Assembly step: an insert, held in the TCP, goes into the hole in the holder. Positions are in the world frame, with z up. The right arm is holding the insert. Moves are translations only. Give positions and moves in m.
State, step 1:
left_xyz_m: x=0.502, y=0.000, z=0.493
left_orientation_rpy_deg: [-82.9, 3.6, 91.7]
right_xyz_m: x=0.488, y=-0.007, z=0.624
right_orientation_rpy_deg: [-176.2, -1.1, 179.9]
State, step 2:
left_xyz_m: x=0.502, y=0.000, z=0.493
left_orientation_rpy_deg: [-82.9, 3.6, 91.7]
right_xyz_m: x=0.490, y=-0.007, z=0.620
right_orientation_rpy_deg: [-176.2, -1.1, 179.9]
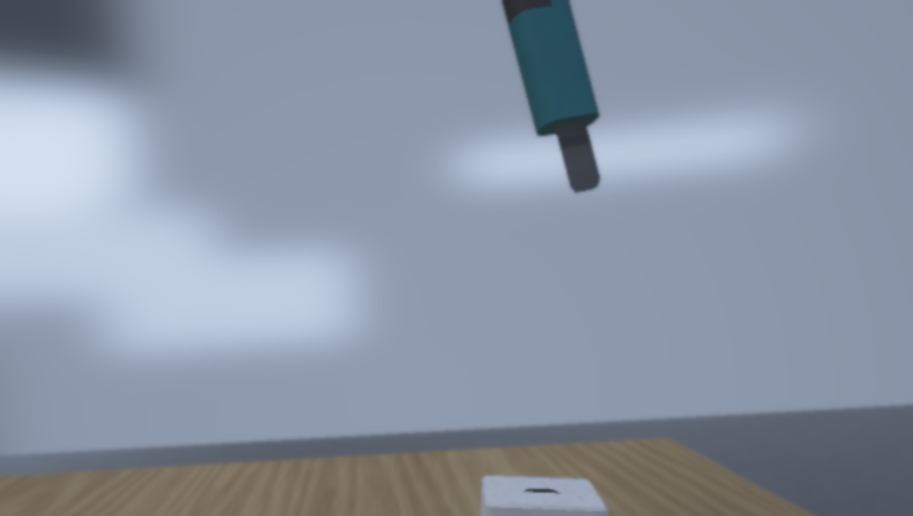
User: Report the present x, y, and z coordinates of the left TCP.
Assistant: x=0.502, y=0.000, z=0.493
